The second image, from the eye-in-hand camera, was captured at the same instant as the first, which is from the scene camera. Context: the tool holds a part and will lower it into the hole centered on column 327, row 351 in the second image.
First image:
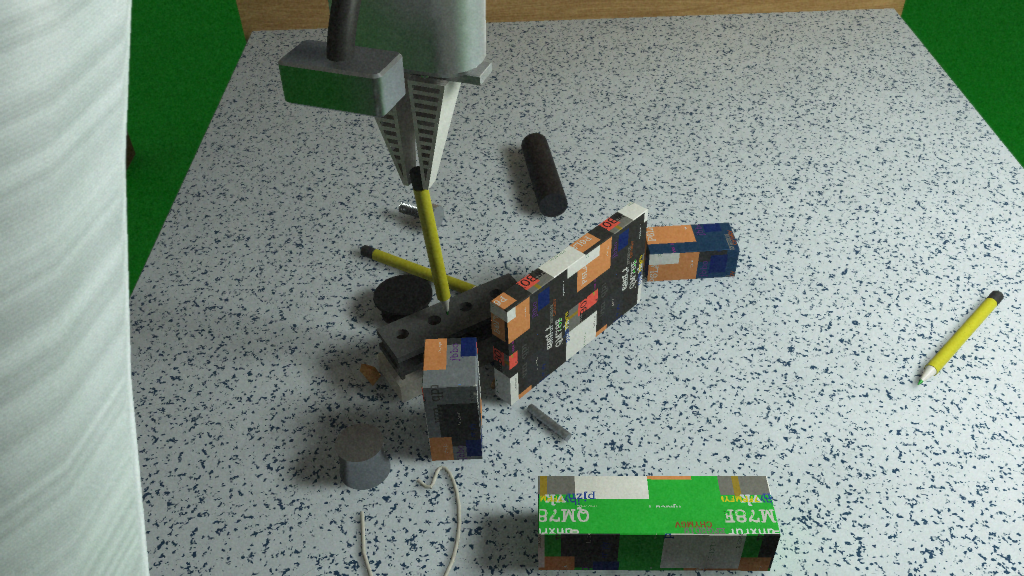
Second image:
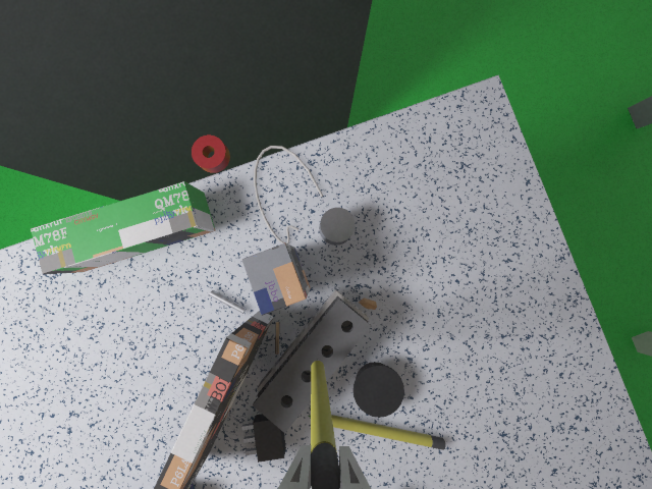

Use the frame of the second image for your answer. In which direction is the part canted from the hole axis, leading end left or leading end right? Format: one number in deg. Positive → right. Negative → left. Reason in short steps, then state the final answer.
Leading end at (317,359)
50 mm back along its center line: (318,382)
If it were straight, that would be at (315,389)
The difference has a component of 2.9 px right
At about 1.53 px/mm, that's 2.9 / 1.53 = 1.9 mm
Its tail end leans asin(1.9 / 50) = 2° that way, so its leading end points left
So: -2
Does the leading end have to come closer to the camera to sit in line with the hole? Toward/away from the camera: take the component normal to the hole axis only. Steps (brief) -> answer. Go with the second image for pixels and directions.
The second image: leading end at (317,359), hole at (327,351)
The first image: leading end at (447,314), hole at (434,320)
Let g be the gap along the axis, d the offset away from the second image's camera, and s the offset to the right in the second image
s ≈ -8.8 mm
In the second image it looks 5.9 mm out along the axis: 0.33 g + 0.94 d + 0.05 s = 5.9
In the first image it looks 2.9 mm out along the axis: 0.73 g + 0.61 d + 0.31 s = 2.9
Solving: g = 2.9 mm, d = 5.7 mm
So: Yes
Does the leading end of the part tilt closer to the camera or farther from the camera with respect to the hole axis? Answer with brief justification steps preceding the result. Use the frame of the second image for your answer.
Leading end at (317,359)
50 mm back along its center line: (318,382)
If it were straight, that would be at (315,389)
The difference has a component of 6.9 px closer to the camera
At about 1.57 px/mm, that's 6.9 / 1.57 = 4.4 mm
Its tail end leans asin(4.4 / 50) = 5° that way, so its leading end points farther from the camera
So: Farther
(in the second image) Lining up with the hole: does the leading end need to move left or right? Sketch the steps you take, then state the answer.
Leading end at (317,359), hole at (327,351)
Gap along the axis ≈ 2.8 mm
Pushed straight in, it lands at (317,358)
Its miss has a component of 10.3 px left
Scale that way ≈ 1.17 px/mm
Offset = 10.3 / 1.17 = 8.8 mm
So: Right
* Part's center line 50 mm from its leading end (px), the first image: (437,266)
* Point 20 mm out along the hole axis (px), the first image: (431,300)
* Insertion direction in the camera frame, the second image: [0.00, 0.05, 1.00]
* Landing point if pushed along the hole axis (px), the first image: (447,317)
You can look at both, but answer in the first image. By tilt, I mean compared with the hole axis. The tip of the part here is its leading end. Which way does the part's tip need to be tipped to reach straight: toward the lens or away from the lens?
Toward the lens, by 4°.
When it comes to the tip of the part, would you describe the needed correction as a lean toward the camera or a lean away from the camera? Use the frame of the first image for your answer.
Toward
